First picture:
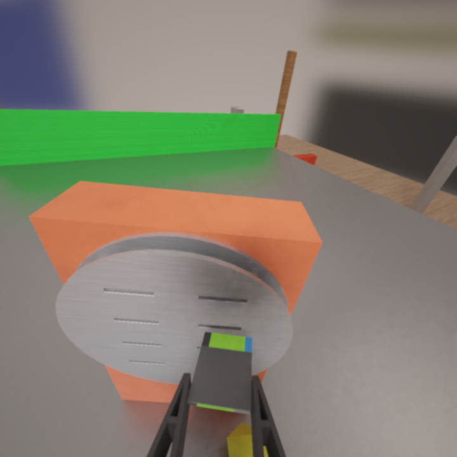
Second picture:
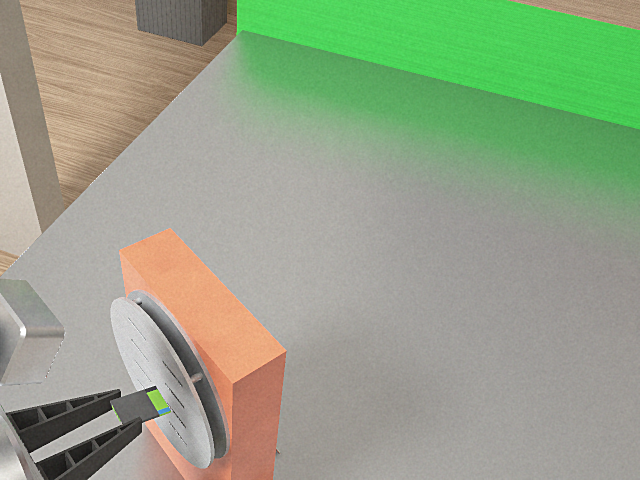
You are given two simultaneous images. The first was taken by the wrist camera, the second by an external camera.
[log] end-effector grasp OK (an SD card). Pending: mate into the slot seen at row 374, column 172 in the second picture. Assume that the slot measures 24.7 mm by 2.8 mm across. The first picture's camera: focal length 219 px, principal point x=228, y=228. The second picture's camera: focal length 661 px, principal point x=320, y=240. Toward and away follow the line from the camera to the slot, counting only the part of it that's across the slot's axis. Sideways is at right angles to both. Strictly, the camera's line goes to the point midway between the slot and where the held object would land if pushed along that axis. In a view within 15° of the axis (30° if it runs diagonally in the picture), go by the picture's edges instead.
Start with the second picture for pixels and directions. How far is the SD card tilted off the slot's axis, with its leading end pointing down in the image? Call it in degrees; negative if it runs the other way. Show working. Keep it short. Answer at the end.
Leading end at x=163, y=398
30 mm back along its center line: x=119, y=413
If it were straight, that would be at x=122, y=422
The difference has a component of 8.9 px up in the image
At about 1.56 px/mm, that's 8.9 / 1.56 = 5.7 mm
Its rear end leans asin(5.7 / 30) = 11° that way, so its leading end points down in the image
Final answer: 11
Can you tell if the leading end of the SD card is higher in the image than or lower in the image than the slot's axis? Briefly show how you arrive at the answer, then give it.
Leading end at x=163, y=398, slot at x=172, y=374
Gap along the axis ≈ 10.7 mm
Pushed straight in, it lands at x=177, y=390
Its miss has a component of 16.7 px down in the image
Scale that way ≈ 1.49 px/mm
Offset = 16.7 / 1.49 = 11.2 mm
Final answer: lower
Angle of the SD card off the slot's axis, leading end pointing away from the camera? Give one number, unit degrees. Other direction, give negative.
6
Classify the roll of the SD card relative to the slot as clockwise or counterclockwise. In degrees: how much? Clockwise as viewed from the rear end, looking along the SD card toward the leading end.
counterclockwise, 4 degrees
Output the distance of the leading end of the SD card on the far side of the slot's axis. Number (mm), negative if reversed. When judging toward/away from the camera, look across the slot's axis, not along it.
10.2
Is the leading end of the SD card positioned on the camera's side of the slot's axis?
no
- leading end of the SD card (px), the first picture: x=228, y=335
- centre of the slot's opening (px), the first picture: x=223, y=299
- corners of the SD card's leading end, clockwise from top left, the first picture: x=205, y=331, x=252, y=337, x=251, y=340, x=205, y=334
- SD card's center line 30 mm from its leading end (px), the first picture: x=219, y=402
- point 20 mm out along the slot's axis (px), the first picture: x=221, y=338
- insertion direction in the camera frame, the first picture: [0.02, -0.58, 0.82]
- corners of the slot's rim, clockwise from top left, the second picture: x=162, y=360, x=182, y=385, x=182, y=387, x=162, y=362
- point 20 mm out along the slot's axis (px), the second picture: x=145, y=389
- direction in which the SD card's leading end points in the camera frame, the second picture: [0.79, -0.18, 0.58]
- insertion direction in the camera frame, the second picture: [0.76, -0.39, 0.52]
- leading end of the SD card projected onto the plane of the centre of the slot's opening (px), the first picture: x=228, y=316
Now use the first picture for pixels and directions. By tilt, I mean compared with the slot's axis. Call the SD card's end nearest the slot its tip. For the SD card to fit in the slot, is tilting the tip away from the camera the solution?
No
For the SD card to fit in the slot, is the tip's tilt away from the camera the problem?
Yes
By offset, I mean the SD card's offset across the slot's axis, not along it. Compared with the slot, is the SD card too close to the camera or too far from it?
Too far
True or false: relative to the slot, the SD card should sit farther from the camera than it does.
False
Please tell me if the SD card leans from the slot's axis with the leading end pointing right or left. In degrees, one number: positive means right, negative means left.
6
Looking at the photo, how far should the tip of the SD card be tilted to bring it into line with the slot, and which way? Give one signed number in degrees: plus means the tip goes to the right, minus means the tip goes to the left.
-6°
